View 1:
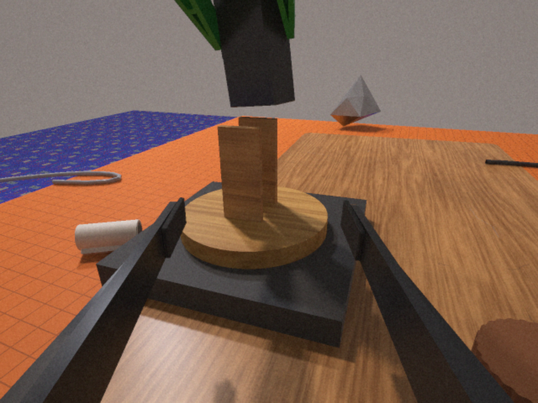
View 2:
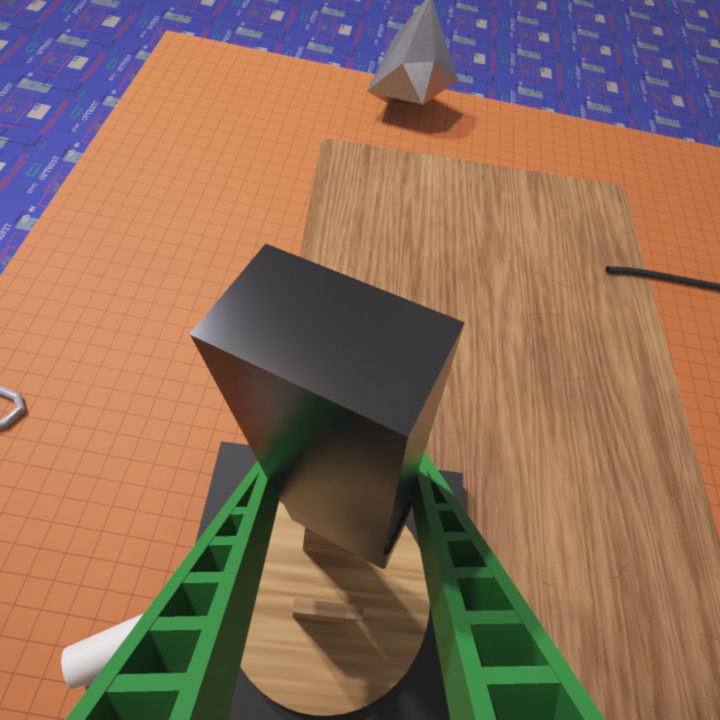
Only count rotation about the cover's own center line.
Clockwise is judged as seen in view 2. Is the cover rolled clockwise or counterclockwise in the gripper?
clockwise
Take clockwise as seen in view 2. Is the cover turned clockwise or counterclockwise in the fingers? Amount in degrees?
28° clockwise
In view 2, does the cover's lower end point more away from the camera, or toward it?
away
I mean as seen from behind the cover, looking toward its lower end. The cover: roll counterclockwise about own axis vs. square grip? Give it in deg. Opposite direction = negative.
-28
